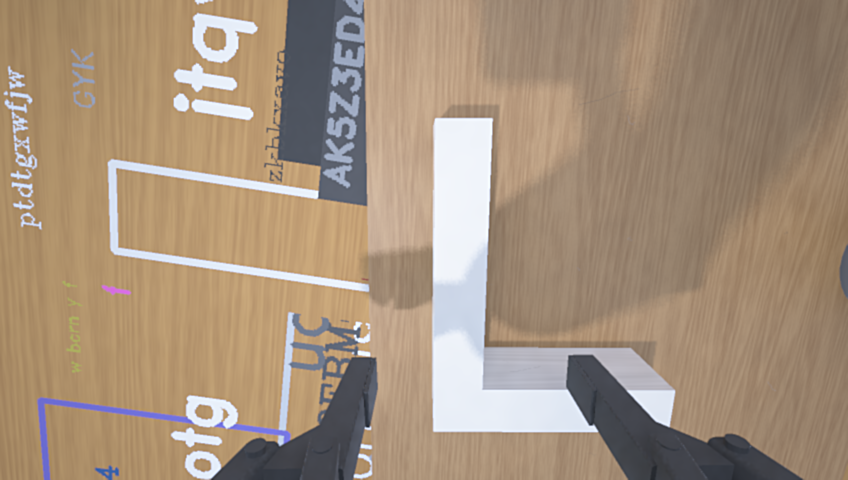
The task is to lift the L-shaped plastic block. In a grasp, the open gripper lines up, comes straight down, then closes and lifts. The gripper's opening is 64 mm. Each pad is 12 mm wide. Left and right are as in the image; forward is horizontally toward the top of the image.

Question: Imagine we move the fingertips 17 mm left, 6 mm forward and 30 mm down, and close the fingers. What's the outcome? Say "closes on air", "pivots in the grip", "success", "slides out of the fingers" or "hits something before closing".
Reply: success

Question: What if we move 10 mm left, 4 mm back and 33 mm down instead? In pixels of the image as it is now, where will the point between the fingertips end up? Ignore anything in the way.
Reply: [438, 335]

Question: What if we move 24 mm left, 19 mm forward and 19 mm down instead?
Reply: [402, 297]
